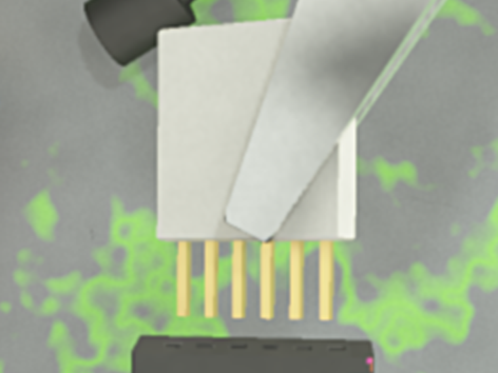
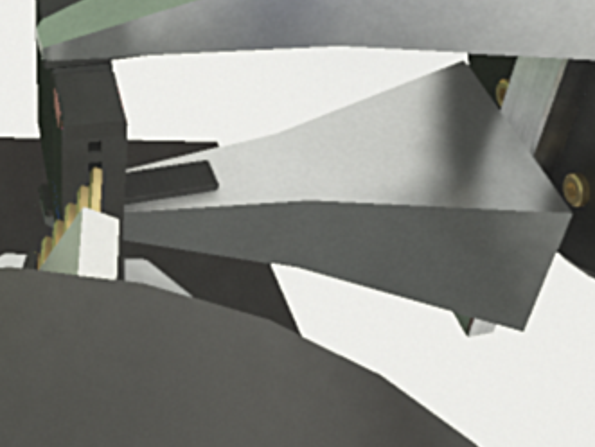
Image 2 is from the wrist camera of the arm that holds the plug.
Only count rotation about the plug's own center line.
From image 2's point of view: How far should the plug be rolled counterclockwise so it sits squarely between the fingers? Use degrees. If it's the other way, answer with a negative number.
25
